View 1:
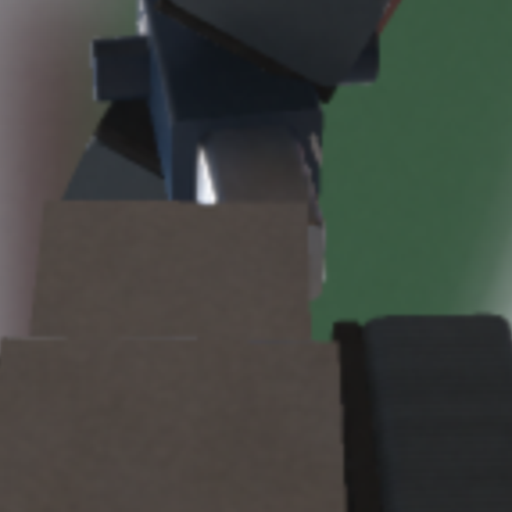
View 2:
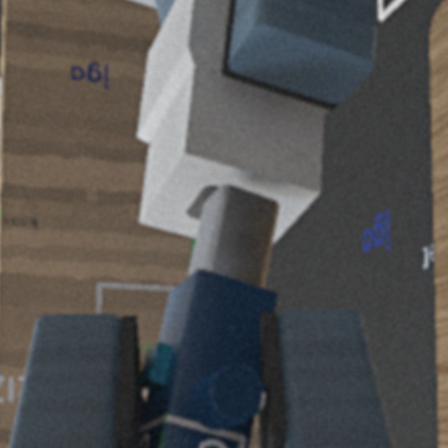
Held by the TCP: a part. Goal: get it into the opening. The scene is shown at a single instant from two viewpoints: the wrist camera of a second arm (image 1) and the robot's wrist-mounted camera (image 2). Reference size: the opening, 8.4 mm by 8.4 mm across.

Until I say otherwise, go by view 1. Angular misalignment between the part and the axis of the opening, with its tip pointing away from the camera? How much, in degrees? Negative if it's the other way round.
-4

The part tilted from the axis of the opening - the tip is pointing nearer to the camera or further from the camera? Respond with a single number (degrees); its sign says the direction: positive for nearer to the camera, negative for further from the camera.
+4

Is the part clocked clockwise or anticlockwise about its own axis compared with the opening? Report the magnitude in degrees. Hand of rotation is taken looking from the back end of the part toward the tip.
0°

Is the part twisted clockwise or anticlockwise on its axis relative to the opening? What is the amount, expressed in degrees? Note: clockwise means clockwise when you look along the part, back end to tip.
0°

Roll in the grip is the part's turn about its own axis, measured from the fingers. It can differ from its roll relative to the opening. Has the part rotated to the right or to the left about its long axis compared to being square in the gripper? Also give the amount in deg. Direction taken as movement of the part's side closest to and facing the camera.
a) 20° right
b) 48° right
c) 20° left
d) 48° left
c
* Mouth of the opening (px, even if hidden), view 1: (176, 293)
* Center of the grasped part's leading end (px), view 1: (273, 268)
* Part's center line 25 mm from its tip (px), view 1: (220, 65)
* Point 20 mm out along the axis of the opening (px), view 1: (183, 107)
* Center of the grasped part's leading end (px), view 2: (242, 202)
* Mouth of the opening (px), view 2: (226, 208)
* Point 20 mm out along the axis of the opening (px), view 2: (212, 355)
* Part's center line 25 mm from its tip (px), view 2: (198, 406)
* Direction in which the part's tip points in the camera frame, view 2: [0.20, -0.94, 0.28]
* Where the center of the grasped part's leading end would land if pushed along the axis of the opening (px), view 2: (243, 180)
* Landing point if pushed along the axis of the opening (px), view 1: (273, 299)

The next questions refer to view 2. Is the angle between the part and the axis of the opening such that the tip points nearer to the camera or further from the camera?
Nearer

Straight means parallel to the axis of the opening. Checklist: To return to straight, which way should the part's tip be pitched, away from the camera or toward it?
The tip should be pitched 8° away from the camera.
